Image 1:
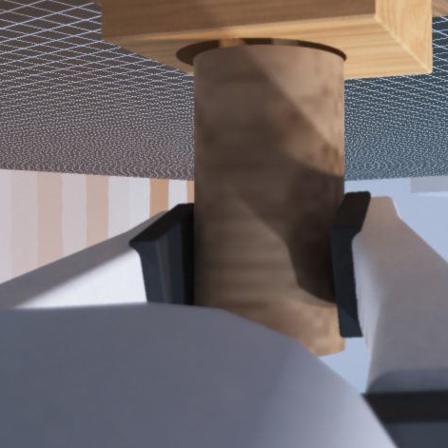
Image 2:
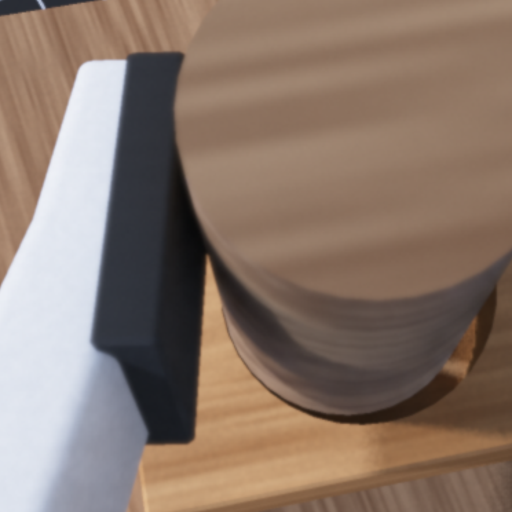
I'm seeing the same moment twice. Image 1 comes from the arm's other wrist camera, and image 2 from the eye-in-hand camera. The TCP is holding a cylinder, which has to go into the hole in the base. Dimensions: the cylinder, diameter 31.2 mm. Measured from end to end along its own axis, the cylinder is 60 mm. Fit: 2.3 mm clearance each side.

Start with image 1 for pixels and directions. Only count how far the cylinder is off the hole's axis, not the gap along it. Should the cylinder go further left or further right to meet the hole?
left
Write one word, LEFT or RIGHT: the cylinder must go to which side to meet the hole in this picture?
LEFT
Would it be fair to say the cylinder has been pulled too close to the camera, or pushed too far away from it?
pulled
